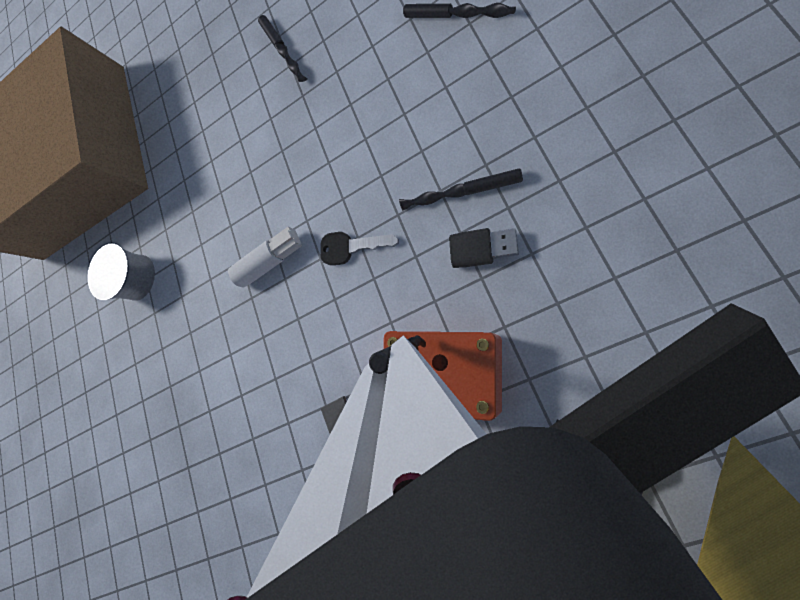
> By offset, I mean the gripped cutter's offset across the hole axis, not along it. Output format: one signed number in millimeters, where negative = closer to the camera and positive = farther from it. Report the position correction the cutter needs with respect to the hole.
-7.4
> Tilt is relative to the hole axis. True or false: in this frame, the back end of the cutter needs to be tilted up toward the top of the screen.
True
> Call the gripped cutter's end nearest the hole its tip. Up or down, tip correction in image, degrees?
Down 7.7°
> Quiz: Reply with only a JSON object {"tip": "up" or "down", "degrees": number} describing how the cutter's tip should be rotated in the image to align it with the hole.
{"tip": "down", "degrees": 7.7}
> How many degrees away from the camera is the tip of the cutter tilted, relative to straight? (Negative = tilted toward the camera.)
7.6°
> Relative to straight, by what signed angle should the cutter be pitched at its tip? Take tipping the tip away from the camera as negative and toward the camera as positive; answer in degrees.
+7.6°
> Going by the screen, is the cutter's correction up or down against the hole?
The correction is down on the screen.
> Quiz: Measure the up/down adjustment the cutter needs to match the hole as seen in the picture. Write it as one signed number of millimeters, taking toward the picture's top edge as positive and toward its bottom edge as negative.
-9.1 mm
